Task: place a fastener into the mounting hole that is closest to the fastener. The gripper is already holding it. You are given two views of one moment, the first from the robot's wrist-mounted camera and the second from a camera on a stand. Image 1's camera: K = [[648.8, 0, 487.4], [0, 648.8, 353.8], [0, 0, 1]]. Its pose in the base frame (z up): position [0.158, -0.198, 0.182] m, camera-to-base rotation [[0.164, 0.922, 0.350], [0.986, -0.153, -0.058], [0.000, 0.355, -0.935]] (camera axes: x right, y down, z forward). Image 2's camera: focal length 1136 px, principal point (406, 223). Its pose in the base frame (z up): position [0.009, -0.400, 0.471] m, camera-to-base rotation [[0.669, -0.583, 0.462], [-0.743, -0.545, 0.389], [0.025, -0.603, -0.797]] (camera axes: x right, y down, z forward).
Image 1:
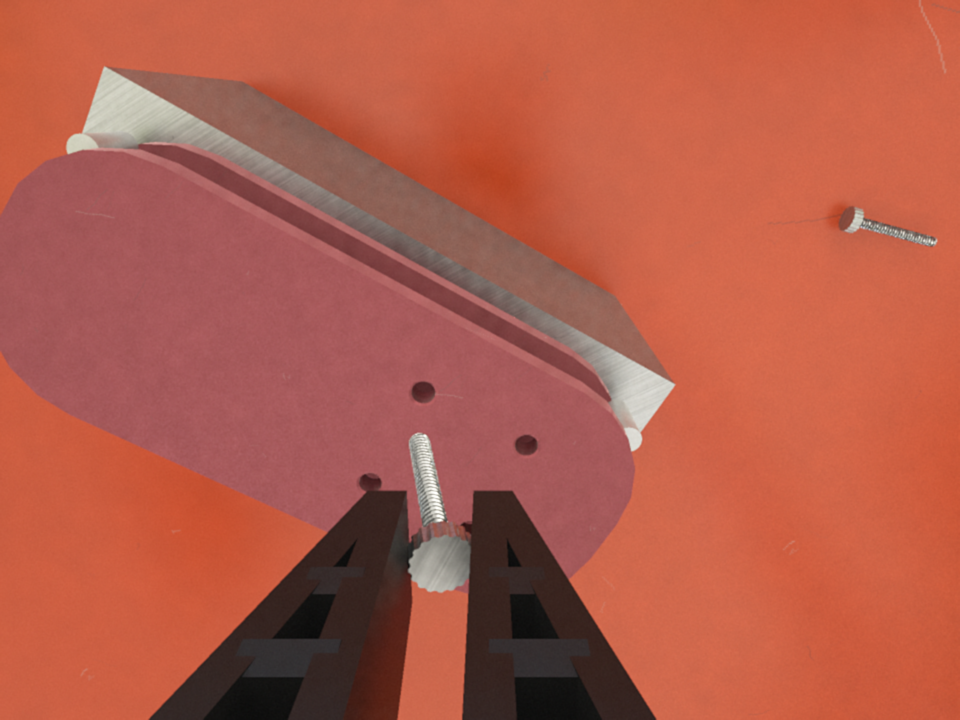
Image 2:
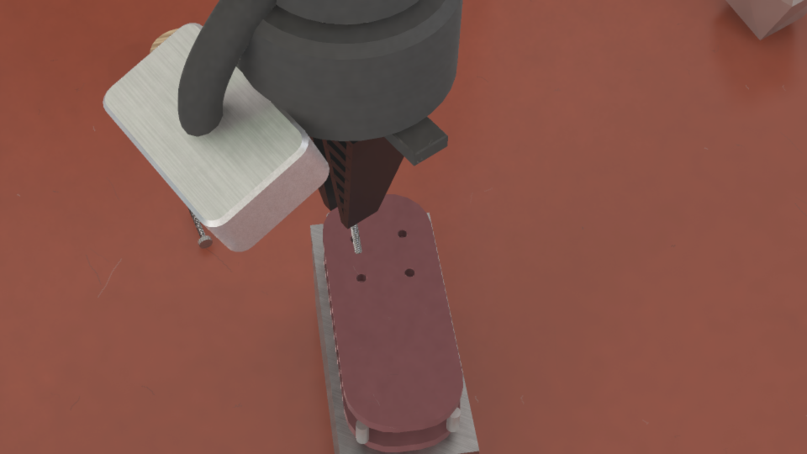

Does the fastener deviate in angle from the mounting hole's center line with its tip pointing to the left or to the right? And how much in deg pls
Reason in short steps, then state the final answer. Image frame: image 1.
Tip at (419, 441)
20 mm back along its center line: (435, 524)
If it were straight, that would be at (401, 526)
The difference has a component of 32.6 px to the right
At about 8.84 px/mm, that's 32.6 / 8.84 = 3.7 mm
Its tail end leans asin(3.7 / 20) = 11° that way, so its tip points to the left
So: 11 deg left

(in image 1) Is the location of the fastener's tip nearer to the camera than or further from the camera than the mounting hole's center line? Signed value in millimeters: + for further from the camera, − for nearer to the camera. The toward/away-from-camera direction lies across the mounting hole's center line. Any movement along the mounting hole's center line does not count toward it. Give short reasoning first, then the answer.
Image 1: tip at (419, 441), mounting hole at (423, 393)
Image 2: tip at (358, 251), mounting hole at (361, 277)
Let g be the gap along the axis, d the offset away from image 1's camera, and s the offset to the right in image 1
s ≈ 1.0 mm
In image 1 it looks 6.8 mm out along the axis: 0.42 g + 0.91 d - 0.01 s = 6.8
In image 2 it looks -1.0 mm across the axis (right is positive): 0.92 d - 0.4 s = -1.0
Solving: g = 17.6 mm, d = -0.7 mm
So: -0.7
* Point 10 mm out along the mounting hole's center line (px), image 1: (417, 420)
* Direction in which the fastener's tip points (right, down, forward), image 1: [-0.19, -0.35, 0.92]
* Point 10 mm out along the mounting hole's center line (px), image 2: (361, 263)
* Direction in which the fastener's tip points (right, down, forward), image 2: [0.09, 0.71, 0.70]
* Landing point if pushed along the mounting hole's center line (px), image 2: (358, 276)
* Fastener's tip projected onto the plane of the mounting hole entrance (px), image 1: (429, 390)
